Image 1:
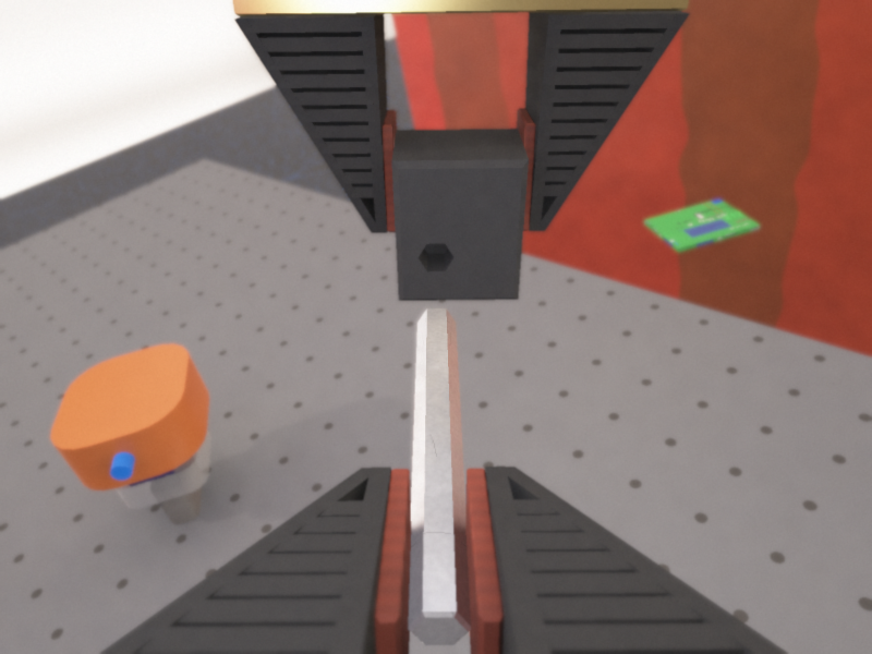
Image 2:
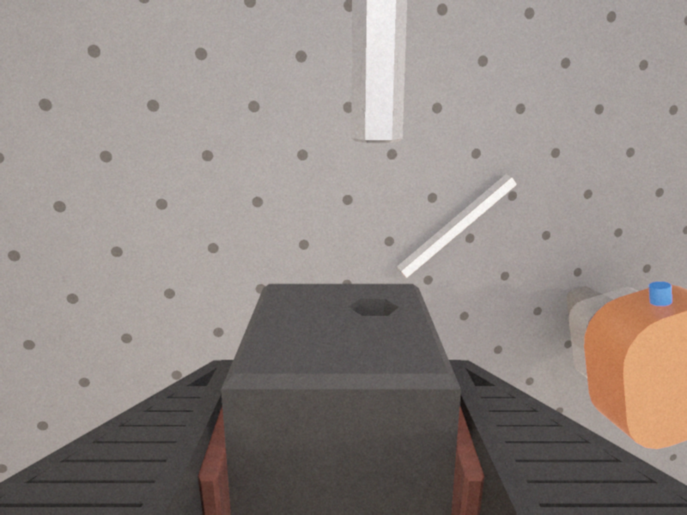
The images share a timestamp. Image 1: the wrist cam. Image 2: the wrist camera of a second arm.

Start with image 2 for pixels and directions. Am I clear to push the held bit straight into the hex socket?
Yes. It's lined up and straight, so slide it straight in.
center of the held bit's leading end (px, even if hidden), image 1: (436, 321)
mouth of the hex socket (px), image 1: (436, 257)
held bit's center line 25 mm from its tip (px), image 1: (437, 403)
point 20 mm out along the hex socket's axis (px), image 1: (436, 303)
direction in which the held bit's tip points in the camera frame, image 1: [0.00, -0.56, 0.83]
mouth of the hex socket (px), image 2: (373, 306)
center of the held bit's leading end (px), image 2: (376, 141)
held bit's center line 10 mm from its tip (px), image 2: (378, 70)
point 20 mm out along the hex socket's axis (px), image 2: (376, 186)
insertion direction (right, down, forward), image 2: [0.00, 0.96, 0.29]
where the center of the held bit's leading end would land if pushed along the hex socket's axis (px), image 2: (373, 306)
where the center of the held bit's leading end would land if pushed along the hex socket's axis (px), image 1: (436, 257)
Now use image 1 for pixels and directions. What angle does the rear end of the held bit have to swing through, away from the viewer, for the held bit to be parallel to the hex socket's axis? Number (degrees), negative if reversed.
0
